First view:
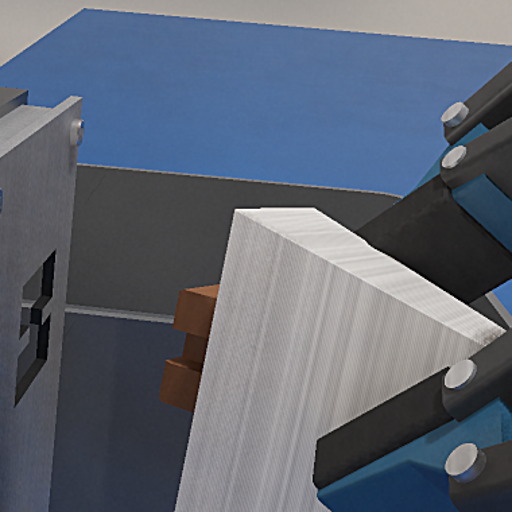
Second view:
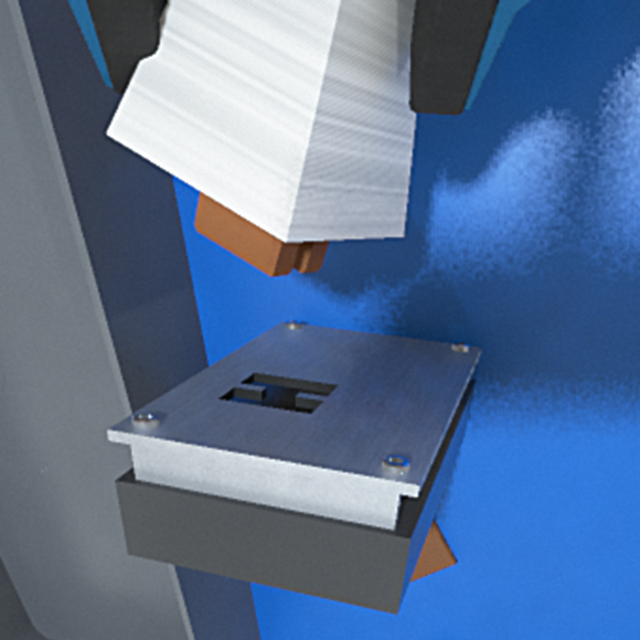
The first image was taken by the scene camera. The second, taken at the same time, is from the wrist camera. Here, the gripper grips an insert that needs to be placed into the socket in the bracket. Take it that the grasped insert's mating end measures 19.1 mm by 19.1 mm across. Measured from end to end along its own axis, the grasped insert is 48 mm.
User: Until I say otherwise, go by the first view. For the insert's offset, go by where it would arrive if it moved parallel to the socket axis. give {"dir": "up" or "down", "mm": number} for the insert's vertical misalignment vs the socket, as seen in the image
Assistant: {"dir": "up", "mm": 2.3}

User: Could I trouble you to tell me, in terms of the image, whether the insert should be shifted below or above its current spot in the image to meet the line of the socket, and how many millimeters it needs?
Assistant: Below, 2.3 mm

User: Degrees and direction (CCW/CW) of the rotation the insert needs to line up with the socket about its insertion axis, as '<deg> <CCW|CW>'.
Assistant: 12 CCW

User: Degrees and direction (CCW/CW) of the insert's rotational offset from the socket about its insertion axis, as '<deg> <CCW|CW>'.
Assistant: 12 CW

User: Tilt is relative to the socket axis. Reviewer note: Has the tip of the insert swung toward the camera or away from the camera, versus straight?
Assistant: The tip has swung 17° away from the camera.

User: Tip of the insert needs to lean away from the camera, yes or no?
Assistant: No

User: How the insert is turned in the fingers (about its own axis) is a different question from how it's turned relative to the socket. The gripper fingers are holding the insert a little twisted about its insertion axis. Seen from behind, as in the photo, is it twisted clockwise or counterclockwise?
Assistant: Clockwise

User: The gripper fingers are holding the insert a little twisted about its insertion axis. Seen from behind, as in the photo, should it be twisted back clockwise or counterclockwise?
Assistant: Counterclockwise

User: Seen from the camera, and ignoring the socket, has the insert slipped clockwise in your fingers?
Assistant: Yes

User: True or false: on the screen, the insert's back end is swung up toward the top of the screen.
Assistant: False

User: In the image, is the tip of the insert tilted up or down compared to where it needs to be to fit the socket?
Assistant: up

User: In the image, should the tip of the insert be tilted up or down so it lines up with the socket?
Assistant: down

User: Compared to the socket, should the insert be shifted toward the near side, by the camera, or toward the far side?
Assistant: Toward the near side, 4.3 mm.
